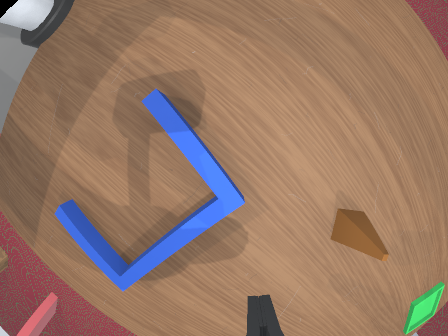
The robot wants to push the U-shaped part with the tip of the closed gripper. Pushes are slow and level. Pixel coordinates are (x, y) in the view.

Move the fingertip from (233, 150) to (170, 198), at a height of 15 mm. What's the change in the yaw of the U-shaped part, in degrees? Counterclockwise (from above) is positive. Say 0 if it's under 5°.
0

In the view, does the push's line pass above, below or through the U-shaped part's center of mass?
Through it

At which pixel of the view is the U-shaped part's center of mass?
(145, 218)
